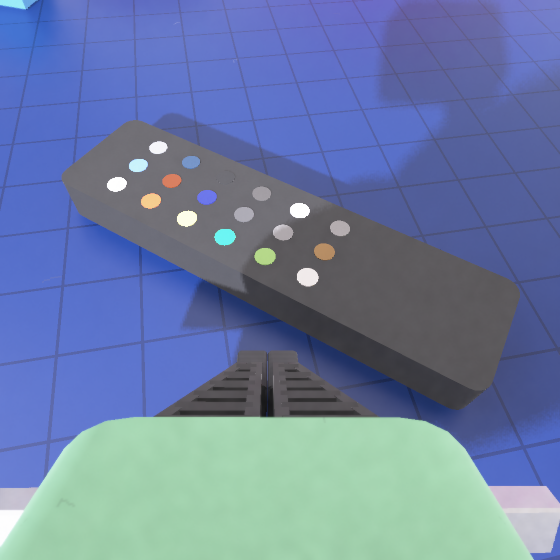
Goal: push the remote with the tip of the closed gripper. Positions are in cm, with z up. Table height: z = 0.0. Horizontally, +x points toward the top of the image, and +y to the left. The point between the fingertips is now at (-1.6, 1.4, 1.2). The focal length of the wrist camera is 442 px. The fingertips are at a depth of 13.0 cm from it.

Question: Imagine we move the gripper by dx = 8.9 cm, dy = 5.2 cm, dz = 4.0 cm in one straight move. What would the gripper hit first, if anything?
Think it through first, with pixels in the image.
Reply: Path of the gripper's tip: (267, 367) to (115, 64)
Height above the table: 1.2 cm to 5.2 cm
Nothing is in the way.
Answer: Nothing

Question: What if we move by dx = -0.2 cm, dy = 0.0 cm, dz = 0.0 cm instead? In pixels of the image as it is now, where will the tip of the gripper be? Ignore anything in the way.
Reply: (267, 374)

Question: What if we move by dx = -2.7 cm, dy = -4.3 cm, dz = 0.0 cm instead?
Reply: (429, 465)

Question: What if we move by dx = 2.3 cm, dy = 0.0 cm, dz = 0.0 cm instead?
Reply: (268, 301)

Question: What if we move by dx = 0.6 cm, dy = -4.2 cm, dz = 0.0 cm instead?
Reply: (406, 350)
